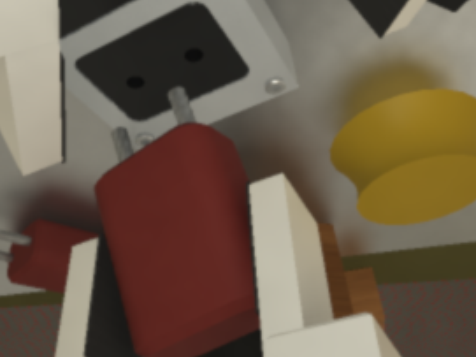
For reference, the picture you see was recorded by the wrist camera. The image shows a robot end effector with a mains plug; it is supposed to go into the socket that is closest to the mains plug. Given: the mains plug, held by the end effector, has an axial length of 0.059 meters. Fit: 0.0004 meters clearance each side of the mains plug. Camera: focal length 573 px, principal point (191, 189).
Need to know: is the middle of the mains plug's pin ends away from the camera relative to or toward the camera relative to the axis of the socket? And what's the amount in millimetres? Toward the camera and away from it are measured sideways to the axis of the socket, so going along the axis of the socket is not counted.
3.8 mm toward

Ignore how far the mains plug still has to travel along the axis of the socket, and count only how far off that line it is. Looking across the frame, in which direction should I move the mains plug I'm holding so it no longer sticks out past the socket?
To the right.

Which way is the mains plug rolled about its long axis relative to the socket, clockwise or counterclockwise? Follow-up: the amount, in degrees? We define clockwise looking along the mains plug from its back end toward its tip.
5° counterclockwise

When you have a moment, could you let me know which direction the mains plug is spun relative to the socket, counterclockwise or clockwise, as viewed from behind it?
Counterclockwise

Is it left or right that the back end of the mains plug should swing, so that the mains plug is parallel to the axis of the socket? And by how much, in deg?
13° left

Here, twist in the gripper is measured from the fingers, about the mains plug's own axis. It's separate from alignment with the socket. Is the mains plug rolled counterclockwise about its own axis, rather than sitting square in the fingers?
Yes

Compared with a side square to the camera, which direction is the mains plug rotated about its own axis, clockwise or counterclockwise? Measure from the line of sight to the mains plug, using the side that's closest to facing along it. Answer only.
Counterclockwise

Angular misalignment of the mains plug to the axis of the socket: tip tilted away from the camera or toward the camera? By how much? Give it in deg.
4° toward

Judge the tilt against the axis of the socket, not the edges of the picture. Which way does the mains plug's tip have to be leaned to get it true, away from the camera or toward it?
Away
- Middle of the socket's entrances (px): (163, 69)
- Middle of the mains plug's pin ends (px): (146, 111)
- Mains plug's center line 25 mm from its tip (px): (173, 195)
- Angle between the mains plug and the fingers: 21°
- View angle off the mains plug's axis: 55°
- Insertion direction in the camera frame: [-0.07, -0.84, 0.53]
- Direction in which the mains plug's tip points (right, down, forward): [-0.29, -0.85, 0.44]
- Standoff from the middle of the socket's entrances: 18.1 mm
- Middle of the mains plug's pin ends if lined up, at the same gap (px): (167, 120)
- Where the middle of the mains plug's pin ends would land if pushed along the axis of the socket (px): (144, 59)
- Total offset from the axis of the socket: 6.5 mm
